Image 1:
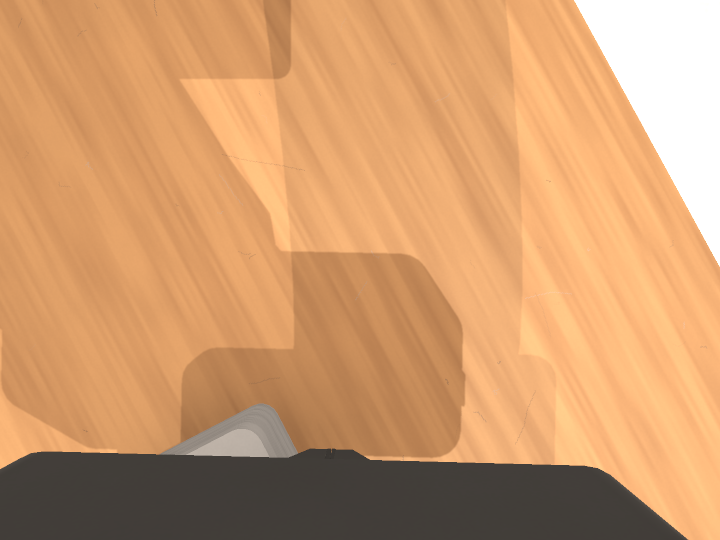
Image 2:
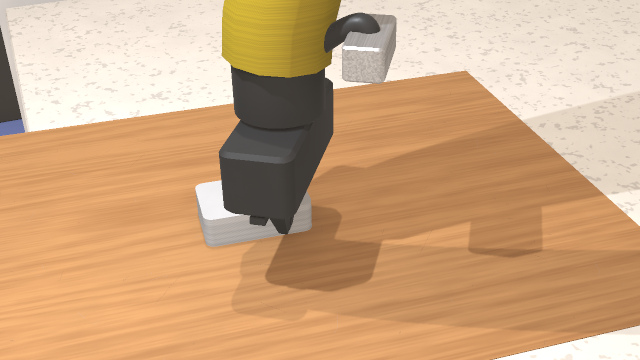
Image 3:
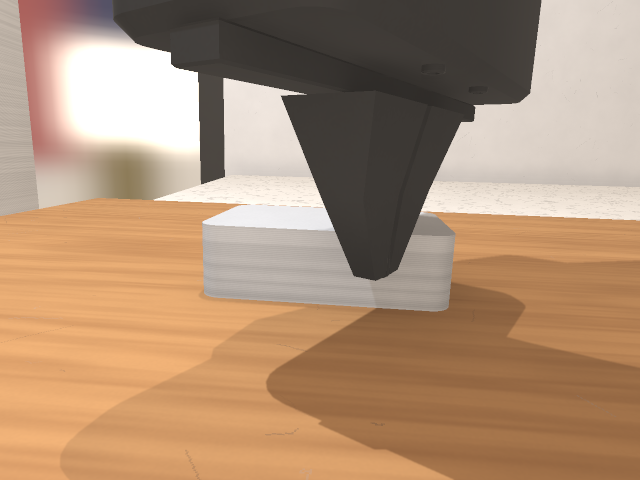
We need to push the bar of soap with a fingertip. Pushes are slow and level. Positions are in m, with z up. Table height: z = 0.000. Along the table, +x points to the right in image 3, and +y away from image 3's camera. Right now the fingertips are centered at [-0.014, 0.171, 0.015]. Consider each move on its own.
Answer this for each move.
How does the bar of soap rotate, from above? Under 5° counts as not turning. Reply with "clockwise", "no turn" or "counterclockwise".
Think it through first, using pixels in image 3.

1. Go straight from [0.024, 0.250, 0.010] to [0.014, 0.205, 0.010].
Center of mass: [329, 249]
Path: [435, 239] to [441, 264]
Looking along the push, its line passes 0.042 m left of the center of mass.
Pushing on the left turns it clockwise.
Answer: clockwise

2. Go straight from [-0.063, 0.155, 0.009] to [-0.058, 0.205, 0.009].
Center of mass: [329, 249]
Path: [188, 311] to [243, 261]
Looking along the push, its line passes 0.031 m left of the center of mass.
Pushing on the left turns it clockwise.
Answer: clockwise

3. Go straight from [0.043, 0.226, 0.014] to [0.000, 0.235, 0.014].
Center of mass: [329, 249]
Path: [498, 243] to [390, 236]
Looking along the push, its line passes 0.025 m right of the center of mass.
Pushing on the right turns it counterclockwise.
Answer: counterclockwise

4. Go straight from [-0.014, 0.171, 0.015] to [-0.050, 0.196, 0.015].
Center of mass: [329, 249]
Path: [376, 275] to [262, 251]
Looking along the push, its line passes 0.029 m left of the center of mass.
Pushing on the left turns it clockwise.
Answer: clockwise

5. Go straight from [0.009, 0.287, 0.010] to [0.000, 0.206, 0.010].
Center of mass: [329, 249]
Path: [391, 226] to [404, 264]
Looking along the push, its line passes 0.028 m left of the center of mass.
Pushing on the left turns it clockwise.
Answer: clockwise

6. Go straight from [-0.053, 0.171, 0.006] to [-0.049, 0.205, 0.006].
Center of mass: [329, 249]
Path: [242, 301] to [267, 270]
Looking along the push, its line passes 0.021 m left of the center of mass.
Pushing on the left turns it clockwise.
Answer: clockwise

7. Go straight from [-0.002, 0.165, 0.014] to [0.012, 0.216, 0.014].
Center of mass: [329, 249]
Path: [426, 287] to [429, 247]
Looking along the push, its line passes 0.037 m right of the center of mass.
Pushing on the right turns it counterclockwise.
Answer: counterclockwise

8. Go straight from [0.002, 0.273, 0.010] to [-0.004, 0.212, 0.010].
Center of mass: [329, 249]
Path: [383, 230] to [390, 259]
Looking along the push, its line passes 0.023 m left of the center of mass.
Pushing on the left turns it clockwise.
Answer: clockwise
